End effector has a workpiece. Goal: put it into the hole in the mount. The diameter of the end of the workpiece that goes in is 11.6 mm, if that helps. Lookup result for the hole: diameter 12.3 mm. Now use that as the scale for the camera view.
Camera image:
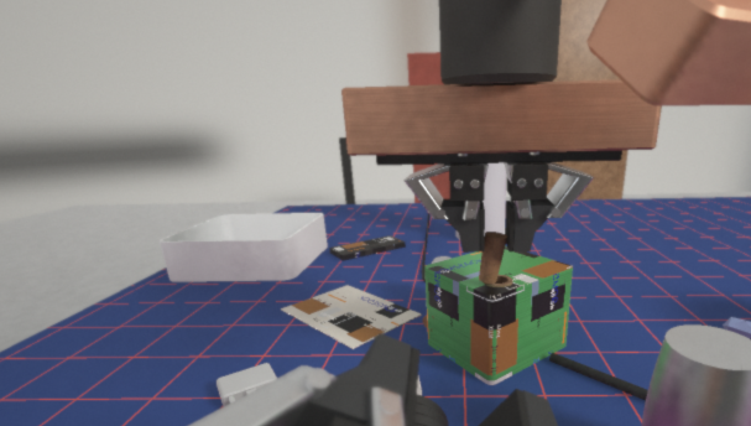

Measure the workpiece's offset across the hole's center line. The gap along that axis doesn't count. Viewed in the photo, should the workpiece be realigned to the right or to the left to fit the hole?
Right
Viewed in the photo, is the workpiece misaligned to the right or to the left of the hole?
Left
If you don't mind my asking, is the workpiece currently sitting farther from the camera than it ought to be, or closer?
closer
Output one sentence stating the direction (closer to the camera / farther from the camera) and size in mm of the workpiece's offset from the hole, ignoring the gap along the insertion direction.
The workpiece is 5.8 mm closer to the camera.
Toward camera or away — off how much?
5.8 mm toward the camera.
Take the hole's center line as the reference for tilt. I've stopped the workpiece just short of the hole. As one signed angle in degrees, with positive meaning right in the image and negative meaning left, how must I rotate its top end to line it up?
-10°
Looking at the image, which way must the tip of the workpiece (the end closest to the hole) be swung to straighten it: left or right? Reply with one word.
right
